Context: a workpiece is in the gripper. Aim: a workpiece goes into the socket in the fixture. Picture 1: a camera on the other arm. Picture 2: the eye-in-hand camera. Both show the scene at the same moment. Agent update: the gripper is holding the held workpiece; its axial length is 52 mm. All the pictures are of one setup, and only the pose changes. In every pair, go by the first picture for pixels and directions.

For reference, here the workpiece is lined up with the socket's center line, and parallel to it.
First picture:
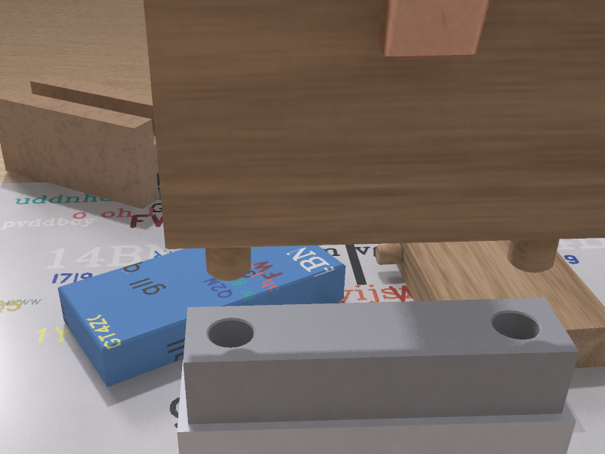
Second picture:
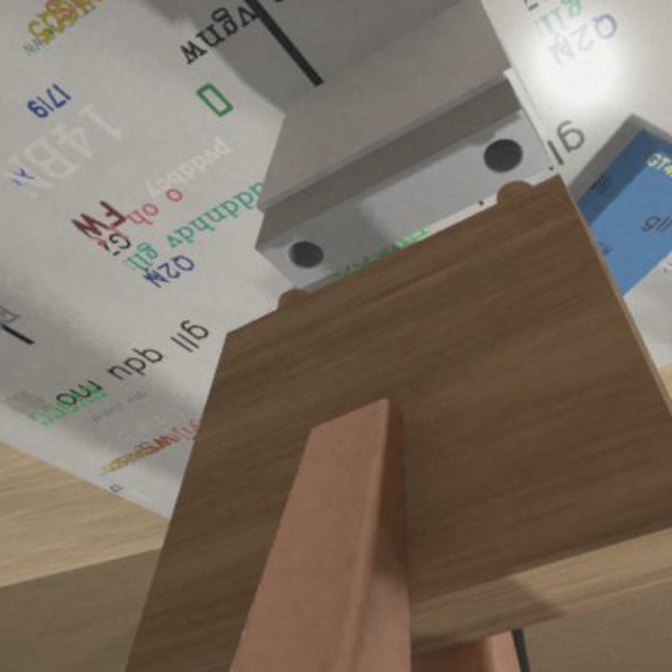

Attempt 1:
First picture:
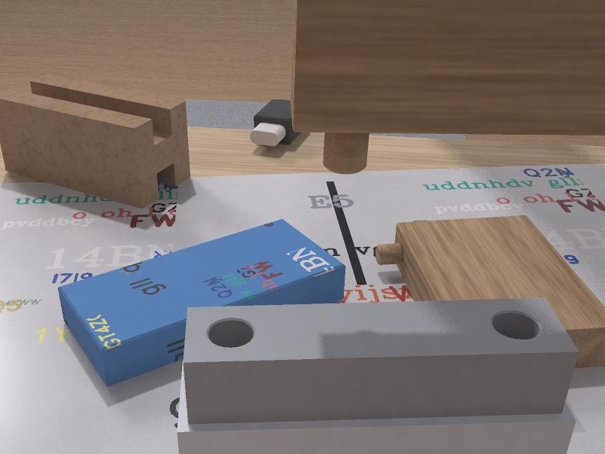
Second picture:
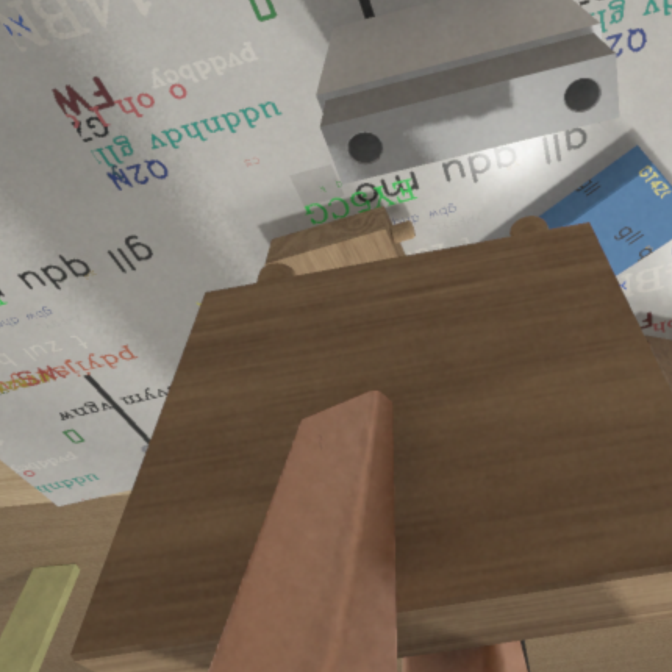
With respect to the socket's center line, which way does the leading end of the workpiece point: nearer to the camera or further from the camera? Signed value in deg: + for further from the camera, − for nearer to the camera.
-2.8
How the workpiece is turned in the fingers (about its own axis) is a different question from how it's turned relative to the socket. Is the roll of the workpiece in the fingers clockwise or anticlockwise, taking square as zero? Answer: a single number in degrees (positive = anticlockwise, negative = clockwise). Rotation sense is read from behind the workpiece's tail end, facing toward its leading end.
-19.7
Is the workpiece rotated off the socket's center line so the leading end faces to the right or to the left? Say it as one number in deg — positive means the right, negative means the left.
-0.4
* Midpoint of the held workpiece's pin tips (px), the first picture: (492, 169)
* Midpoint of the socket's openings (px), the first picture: (373, 328)
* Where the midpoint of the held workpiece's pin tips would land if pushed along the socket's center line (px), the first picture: (471, 291)
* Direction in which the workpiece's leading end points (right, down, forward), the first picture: [0.00, 0.87, 0.50]

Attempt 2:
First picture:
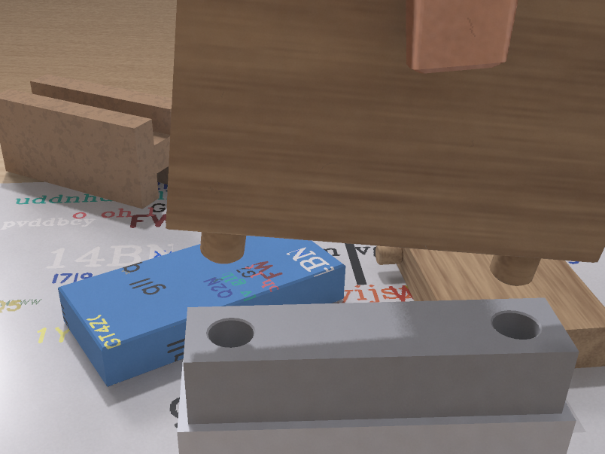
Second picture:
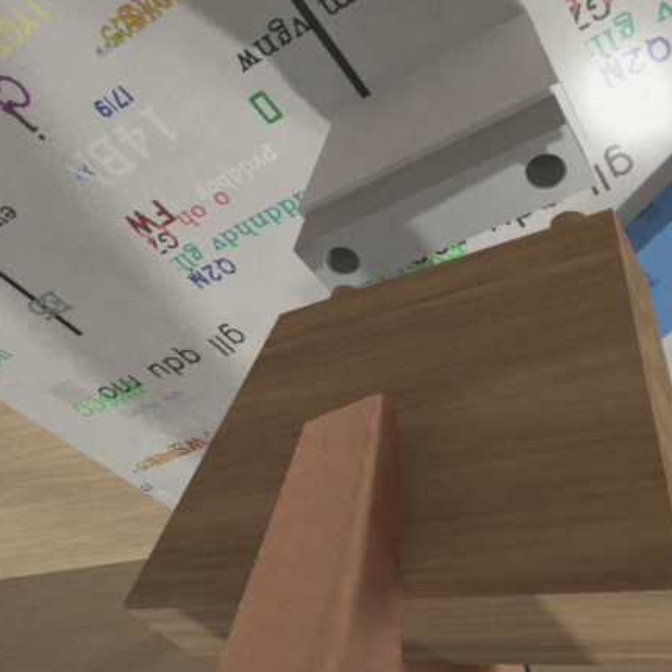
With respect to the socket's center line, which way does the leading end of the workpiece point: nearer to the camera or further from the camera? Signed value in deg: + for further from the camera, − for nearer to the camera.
+2.6
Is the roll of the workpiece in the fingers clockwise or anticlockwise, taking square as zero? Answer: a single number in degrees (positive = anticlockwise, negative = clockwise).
+1.0
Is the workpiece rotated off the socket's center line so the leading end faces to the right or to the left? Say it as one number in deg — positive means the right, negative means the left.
-7.6
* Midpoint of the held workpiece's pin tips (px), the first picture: (368, 264)
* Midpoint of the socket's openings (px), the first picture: (373, 328)
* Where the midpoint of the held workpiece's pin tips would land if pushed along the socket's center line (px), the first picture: (363, 317)
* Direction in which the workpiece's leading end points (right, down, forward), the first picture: [-0.11, 0.80, 0.59]

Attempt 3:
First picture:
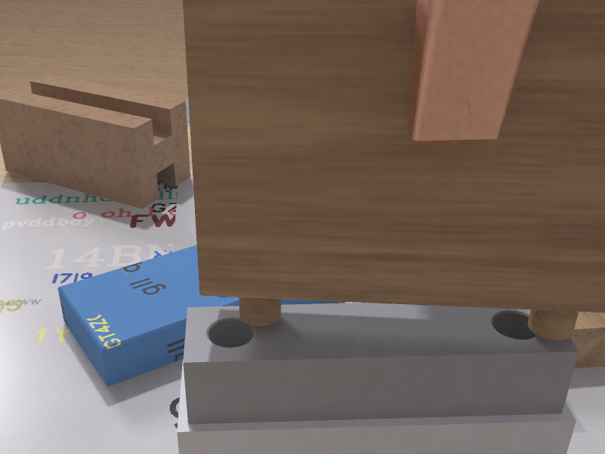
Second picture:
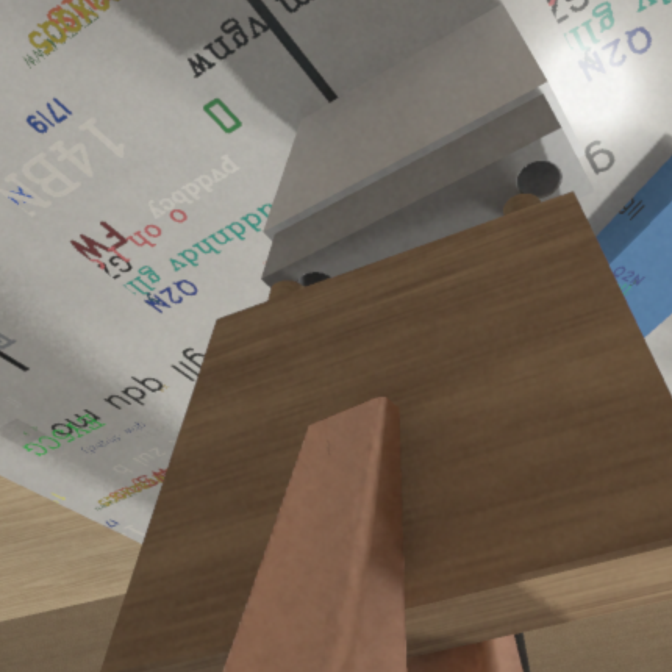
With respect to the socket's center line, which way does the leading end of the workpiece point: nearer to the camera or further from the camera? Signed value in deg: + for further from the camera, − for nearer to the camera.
-2.2
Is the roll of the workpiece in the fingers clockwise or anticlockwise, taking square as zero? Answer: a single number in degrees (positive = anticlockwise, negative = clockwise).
-7.3
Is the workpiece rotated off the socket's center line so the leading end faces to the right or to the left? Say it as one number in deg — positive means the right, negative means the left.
+0.5
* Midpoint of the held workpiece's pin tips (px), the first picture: (402, 324)
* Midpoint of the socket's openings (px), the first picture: (373, 328)
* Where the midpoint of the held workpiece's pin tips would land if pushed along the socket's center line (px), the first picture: (402, 326)
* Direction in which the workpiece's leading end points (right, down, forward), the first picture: [0.02, 0.86, 0.50]

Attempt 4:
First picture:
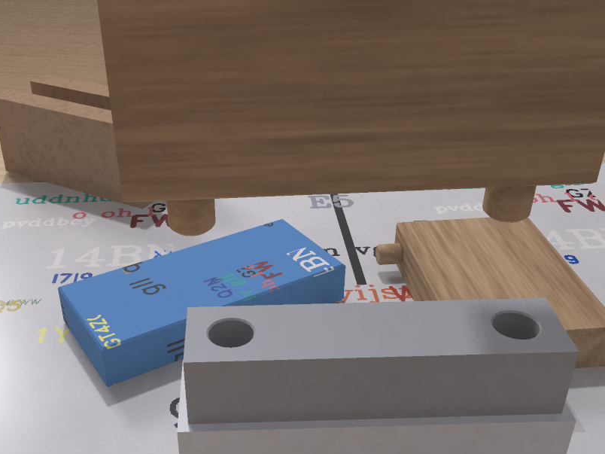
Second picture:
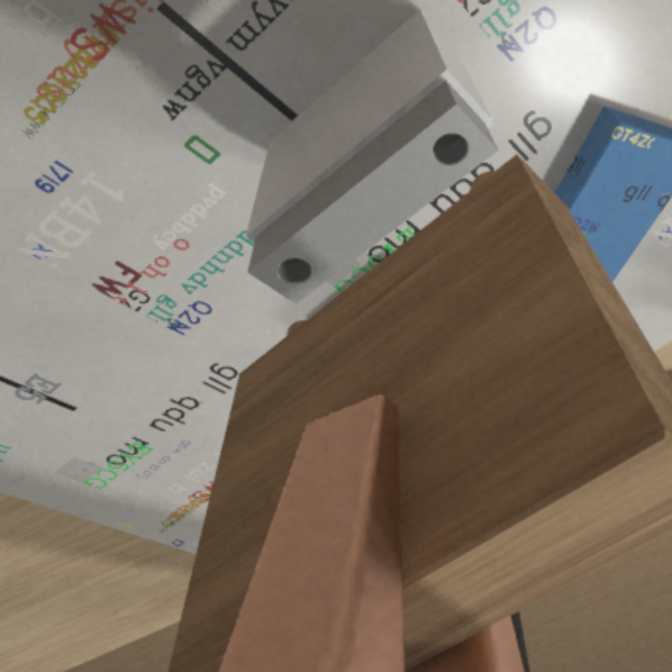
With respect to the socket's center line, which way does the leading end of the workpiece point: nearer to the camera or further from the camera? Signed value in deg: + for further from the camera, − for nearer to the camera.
+2.1
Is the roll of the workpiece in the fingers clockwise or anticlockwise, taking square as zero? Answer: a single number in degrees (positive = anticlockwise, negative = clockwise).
+10.7
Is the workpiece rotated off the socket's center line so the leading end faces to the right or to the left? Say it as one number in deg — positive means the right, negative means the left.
-0.3
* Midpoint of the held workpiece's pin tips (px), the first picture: (349, 219)
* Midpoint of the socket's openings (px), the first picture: (373, 328)
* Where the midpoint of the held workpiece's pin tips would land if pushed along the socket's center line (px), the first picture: (342, 330)
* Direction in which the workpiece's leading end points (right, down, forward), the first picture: [0.02, 0.82, 0.57]

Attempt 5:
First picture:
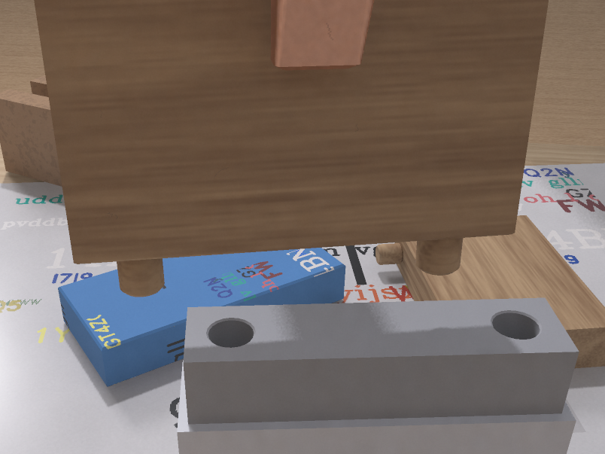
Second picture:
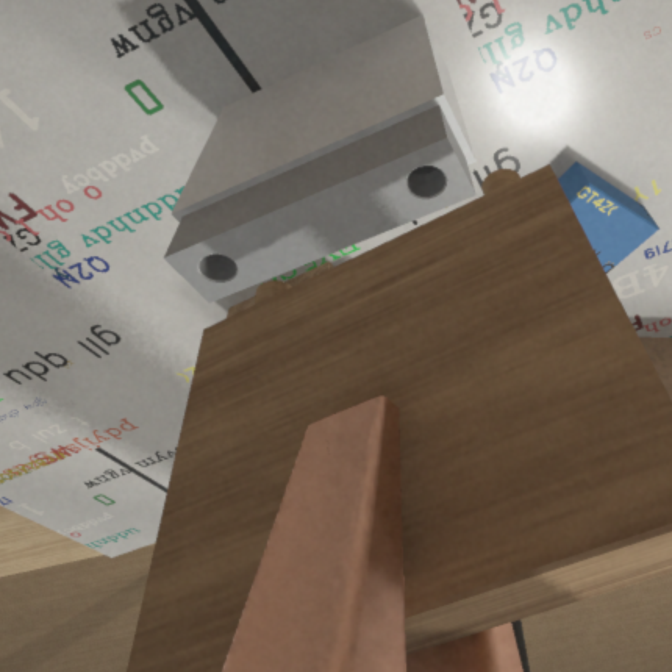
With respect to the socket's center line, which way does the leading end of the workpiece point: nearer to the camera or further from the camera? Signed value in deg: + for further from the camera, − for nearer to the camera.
-5.2
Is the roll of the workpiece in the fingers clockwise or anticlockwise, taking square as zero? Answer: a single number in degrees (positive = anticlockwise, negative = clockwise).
-2.1
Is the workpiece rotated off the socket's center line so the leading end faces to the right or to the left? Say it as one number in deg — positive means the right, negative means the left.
+1.4
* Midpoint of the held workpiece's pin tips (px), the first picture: (292, 277)
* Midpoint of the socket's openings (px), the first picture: (373, 328)
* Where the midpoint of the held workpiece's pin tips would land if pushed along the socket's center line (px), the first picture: (291, 327)
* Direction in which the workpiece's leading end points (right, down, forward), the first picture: [0.03, 0.89, 0.46]
